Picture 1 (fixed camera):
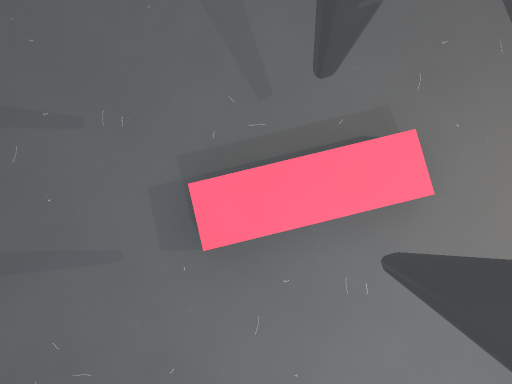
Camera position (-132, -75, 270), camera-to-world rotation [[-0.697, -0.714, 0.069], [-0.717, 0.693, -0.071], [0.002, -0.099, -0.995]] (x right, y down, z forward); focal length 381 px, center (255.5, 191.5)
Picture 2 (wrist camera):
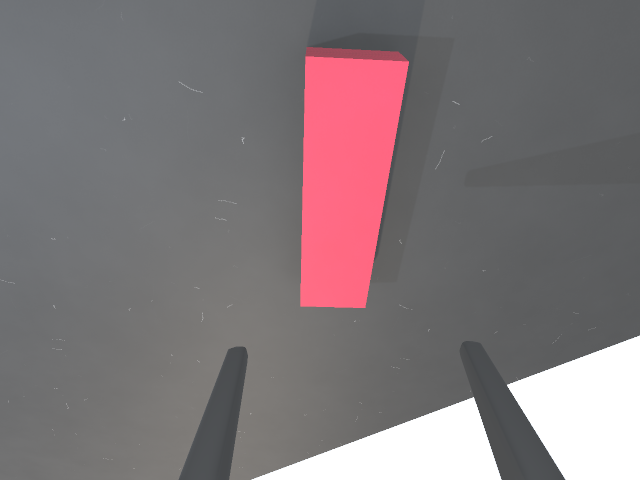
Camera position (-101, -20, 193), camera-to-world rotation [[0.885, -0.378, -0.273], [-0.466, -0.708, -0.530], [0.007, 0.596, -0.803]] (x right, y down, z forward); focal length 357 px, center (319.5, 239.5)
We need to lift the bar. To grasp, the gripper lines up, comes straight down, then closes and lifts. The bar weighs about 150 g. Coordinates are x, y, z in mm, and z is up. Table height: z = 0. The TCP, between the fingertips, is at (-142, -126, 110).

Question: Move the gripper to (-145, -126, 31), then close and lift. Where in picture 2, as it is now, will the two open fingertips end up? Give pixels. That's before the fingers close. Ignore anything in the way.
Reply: (264, 233) and (408, 229)

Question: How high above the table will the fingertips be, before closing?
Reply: 31 mm

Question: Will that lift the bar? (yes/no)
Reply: no

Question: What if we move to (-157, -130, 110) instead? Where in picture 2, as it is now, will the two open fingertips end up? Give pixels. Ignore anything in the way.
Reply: (221, 369) and (424, 364)

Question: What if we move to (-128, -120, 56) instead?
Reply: (280, 240) and (448, 235)

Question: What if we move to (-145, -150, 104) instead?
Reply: (275, 370) and (462, 366)

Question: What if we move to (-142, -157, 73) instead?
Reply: (293, 321) and (452, 318)
